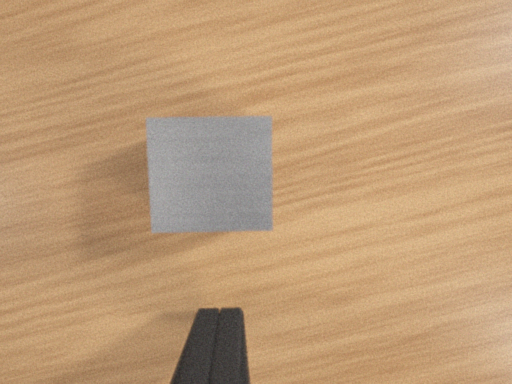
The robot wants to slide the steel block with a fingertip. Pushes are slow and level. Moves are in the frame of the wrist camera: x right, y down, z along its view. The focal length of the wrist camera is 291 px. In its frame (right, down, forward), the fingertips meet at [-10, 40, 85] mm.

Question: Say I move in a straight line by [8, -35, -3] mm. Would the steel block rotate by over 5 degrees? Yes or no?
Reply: Yes
